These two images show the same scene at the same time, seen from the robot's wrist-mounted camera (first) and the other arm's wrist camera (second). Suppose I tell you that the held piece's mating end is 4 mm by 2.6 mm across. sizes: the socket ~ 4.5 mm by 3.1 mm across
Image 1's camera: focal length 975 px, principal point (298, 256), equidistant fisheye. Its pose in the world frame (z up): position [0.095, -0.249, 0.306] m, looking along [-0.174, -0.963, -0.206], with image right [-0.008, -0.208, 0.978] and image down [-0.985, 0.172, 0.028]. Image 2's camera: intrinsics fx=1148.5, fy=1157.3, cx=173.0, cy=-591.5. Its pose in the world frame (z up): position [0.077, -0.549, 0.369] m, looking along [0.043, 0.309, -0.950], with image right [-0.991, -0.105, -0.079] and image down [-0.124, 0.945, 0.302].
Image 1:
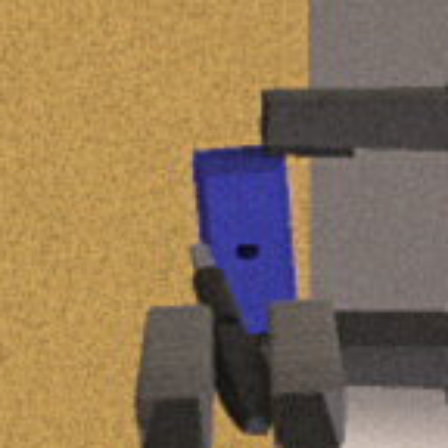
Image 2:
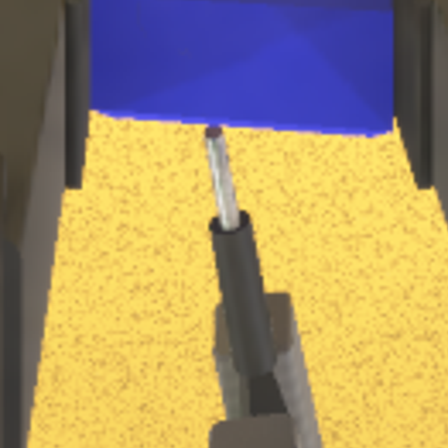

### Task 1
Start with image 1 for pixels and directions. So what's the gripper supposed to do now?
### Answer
Swing the held piece's rear end 8.6° left and 11.9° closer to the camera, pivoting on its leading end. Turn it 20.1° counterclockwise, as seen from its rear end. Shift the held piece 8.9 mm right and 4.0 mm farther from the camera. Then guide it straight in.
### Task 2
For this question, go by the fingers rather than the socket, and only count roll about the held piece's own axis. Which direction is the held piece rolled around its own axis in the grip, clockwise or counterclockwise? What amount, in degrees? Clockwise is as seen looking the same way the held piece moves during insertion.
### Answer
Can't tell exactly from this view: probably between 47.0° clockwise and 12.0° clockwise. A closer look or another angle would help.
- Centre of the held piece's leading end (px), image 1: (199, 250)
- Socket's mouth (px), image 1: (247, 251)
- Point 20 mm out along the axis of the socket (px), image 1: (251, 285)
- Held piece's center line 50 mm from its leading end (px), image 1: (256, 420)
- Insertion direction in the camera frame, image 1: [-0.09, -0.29, 0.95]
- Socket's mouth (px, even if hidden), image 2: (242, 93)
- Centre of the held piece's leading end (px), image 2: (213, 131)
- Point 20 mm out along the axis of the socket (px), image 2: (242, 254)
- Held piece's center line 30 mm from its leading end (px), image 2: (259, 382)
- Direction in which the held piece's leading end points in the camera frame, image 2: [-0.19, -0.97, 0.15]
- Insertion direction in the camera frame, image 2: [0.00, -1.00, -0.01]
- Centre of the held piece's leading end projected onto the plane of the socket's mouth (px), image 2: (213, 51)
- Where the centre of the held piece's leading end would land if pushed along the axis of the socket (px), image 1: (199, 234)
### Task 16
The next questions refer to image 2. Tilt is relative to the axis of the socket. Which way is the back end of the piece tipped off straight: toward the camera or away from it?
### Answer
The back end is tipped toward the camera.
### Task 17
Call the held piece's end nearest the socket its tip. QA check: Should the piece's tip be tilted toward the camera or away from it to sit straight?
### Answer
The tip should be tilted 9.1° toward the camera.
